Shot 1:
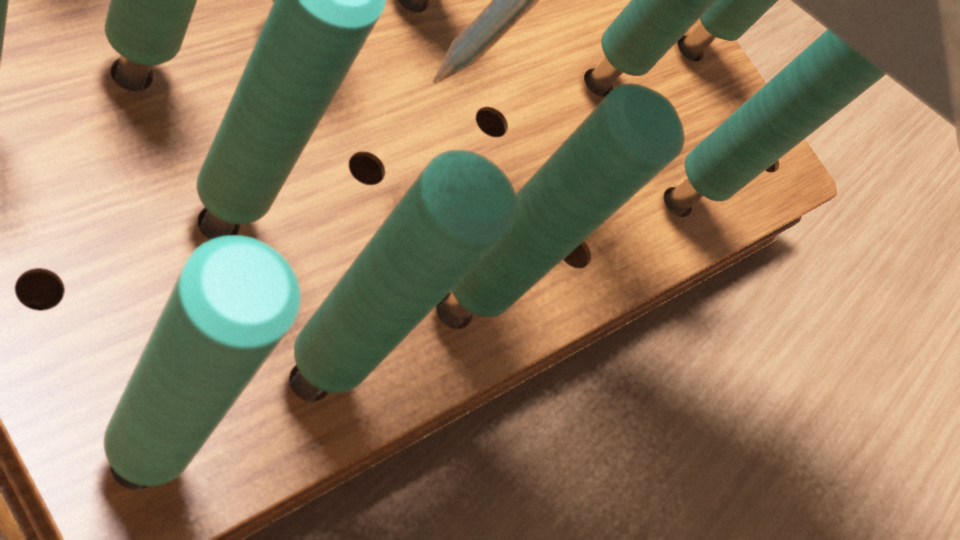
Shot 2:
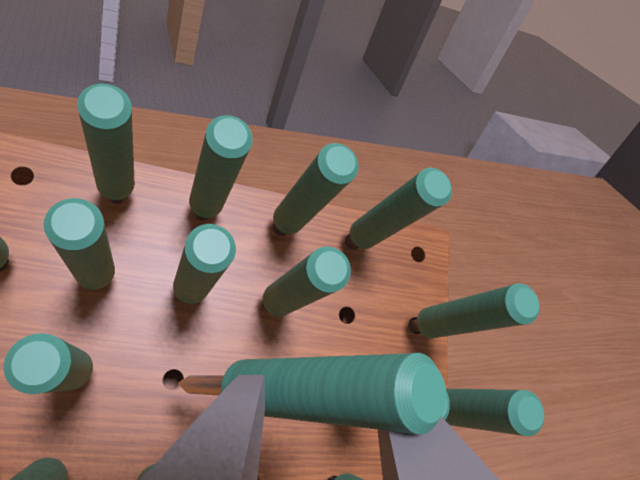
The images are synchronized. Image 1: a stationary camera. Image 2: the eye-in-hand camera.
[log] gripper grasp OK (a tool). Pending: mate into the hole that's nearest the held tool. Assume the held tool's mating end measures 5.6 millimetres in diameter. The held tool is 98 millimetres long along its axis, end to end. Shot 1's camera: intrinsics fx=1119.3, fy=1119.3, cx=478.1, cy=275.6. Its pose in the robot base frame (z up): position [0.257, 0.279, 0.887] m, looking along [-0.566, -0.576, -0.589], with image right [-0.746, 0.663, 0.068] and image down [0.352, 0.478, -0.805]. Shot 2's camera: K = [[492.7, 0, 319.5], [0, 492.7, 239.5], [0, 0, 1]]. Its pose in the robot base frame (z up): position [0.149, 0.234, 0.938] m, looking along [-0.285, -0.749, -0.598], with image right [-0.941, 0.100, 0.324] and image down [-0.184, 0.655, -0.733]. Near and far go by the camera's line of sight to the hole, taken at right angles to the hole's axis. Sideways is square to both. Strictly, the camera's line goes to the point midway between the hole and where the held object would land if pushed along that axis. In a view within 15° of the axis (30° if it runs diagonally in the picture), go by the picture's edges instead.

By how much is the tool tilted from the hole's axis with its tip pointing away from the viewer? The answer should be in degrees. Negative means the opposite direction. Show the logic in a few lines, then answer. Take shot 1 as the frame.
If it were straight, the tool would be seen about 42° from end-on
It's seen about 62° from end-on
Its back end leans 62 - 42 = 20° away from the viewer, so its tip points toward the viewer
Answer: -20
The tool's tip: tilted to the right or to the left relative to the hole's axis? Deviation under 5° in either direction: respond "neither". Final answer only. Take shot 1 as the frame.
left
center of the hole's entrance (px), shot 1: [367, 168]
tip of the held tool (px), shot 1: [434, 82]
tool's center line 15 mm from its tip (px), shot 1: [489, 27]
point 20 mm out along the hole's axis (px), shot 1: [402, 115]
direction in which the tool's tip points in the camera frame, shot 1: [-0.65, 0.54, 0.54]
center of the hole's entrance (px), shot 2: [173, 379]
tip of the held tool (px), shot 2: [179, 383]
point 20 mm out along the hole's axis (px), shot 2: [176, 379]
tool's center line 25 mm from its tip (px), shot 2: [218, 385]
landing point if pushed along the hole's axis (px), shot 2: [173, 383]
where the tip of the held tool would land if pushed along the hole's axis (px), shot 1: [371, 173]
